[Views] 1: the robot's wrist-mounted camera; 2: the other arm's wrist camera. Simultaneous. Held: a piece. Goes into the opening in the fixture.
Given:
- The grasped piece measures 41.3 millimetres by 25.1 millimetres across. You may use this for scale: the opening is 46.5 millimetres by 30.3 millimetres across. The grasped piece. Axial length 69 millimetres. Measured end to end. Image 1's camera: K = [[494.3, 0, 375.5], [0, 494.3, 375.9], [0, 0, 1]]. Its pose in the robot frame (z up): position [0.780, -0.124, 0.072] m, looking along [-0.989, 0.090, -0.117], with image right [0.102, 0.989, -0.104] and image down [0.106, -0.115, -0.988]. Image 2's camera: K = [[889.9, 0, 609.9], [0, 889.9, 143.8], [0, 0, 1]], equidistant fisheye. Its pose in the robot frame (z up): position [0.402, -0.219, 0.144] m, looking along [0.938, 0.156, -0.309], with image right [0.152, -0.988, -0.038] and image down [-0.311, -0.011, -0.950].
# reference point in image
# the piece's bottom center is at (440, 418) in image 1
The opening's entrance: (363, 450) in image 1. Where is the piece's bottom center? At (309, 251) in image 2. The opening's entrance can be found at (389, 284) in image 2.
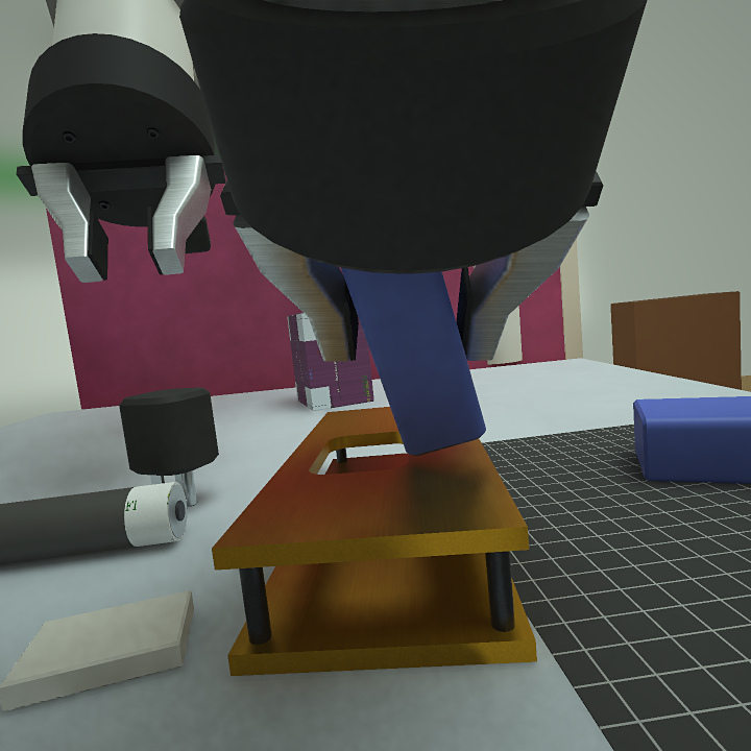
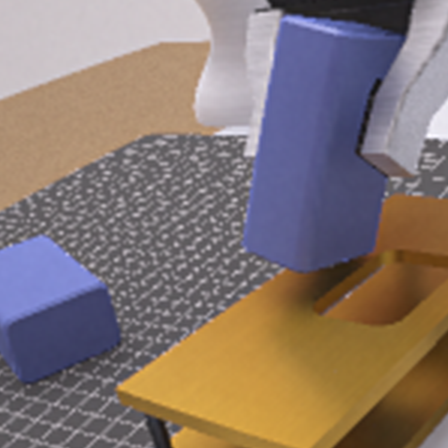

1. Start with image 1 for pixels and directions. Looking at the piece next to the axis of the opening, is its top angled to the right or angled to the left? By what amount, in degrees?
left, 12 degrees

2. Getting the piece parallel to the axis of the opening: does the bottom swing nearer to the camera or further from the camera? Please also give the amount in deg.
nearer, 14 degrees

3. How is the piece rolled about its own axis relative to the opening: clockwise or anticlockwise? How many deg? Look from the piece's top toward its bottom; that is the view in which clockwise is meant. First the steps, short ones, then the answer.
Across its bottom, its midline runs from (408, 428) to (473, 409)
Matched to the opening, that would run from (408, 428) to (473, 409)
So it's rolled about 0°
Answer: 0 degrees

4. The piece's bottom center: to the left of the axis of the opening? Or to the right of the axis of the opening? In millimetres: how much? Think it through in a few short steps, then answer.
Bottom at (440, 418), opening at (363, 450)
Gap along the axis ≈ 8.1 mm
Pushed straight in, it lands at (442, 442)
Its miss has a component of 79.5 px to the right
Scale that way ≈ 2.98 px/mm
Offset = 79.5 / 2.98 = 26.7 mm
Answer: right, 26.7 mm
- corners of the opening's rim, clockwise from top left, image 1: (330, 437), (408, 430), (408, 468), (304, 476)
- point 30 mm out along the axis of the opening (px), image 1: (353, 361)
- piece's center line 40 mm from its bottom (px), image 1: (405, 306)
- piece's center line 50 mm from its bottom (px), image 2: (338, 90)
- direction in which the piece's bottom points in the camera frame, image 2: [-0.23, 0.96, 0.13]
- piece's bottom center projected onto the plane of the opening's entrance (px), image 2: (314, 275)

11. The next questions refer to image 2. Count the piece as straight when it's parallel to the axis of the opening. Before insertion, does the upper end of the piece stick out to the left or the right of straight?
right

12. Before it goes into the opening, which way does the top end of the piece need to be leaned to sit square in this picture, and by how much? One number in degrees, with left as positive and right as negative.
18°
